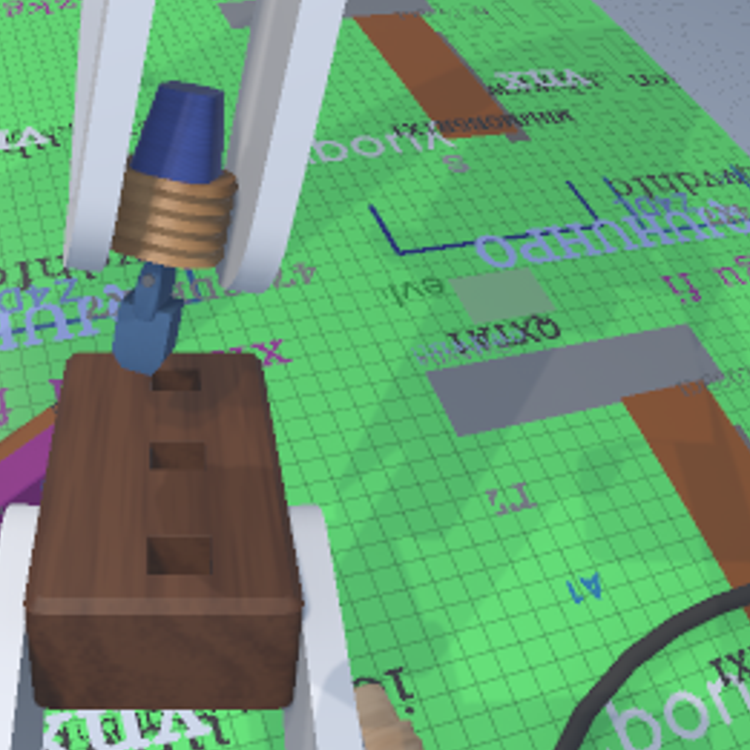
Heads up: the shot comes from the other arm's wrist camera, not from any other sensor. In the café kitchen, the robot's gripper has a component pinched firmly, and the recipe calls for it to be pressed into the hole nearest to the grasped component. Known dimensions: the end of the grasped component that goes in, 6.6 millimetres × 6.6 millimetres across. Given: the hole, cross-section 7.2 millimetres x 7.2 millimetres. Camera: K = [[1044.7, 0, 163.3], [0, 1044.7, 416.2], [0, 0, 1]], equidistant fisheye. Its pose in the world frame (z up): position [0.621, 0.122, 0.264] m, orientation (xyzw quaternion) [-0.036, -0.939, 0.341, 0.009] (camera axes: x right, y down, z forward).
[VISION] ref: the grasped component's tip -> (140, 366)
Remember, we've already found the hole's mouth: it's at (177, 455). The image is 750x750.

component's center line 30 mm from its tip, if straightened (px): (138, 133)
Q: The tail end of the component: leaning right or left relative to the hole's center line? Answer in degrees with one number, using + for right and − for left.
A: 10
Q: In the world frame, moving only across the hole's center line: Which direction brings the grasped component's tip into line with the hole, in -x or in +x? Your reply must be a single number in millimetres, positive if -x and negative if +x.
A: 4.6
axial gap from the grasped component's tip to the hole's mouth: 12.0 mm
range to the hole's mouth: 13.6 cm
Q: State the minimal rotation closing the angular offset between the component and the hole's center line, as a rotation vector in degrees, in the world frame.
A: [-4, 10, 3]
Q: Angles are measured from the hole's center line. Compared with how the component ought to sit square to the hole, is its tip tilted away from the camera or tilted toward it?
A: Toward it
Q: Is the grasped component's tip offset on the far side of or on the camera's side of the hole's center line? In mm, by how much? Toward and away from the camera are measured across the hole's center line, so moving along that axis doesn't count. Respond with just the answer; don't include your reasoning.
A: far side, 1.8 mm
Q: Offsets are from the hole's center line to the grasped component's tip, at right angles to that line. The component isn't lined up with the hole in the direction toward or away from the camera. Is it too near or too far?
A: Too far
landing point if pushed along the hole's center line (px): (141, 447)
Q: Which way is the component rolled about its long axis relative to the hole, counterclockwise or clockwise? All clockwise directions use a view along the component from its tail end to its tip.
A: clockwise
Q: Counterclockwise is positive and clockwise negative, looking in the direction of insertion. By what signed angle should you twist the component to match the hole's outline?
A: +15°
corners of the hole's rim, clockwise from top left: (150, 440), (204, 440), (206, 470), (149, 470)
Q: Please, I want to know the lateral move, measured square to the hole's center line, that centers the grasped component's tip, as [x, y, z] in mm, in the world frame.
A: [-4.6, 2.0, 0.6]
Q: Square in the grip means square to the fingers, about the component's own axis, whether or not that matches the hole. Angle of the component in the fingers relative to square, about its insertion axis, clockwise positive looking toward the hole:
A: +21°
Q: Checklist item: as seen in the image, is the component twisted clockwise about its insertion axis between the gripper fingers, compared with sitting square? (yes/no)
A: Yes
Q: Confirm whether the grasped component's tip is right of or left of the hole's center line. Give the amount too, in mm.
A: left, 4.7 mm
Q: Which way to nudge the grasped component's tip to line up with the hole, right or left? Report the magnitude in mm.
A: right, 4.7 mm
